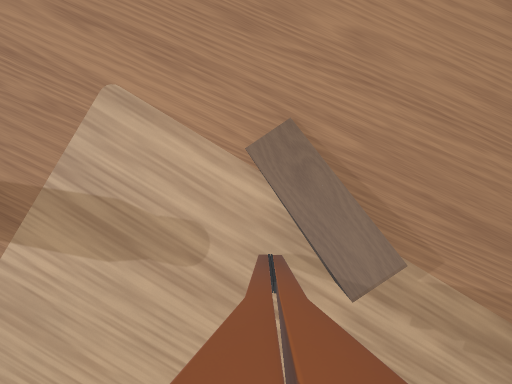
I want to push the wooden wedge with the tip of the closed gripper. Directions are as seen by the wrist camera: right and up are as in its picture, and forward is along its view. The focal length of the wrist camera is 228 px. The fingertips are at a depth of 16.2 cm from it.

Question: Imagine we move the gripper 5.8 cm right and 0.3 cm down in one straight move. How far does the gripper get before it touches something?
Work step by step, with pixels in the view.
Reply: Path of the gripper's tip: (270, 258) to (351, 262)
Height above the table: 0.9 cm to 0.9 cm
After 2.7 cm, a finger hits the wooden wedge at (329, 268).
Answer: About 2.7 cm

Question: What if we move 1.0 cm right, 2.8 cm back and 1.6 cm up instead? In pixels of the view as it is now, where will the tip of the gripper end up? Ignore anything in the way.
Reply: (290, 245)
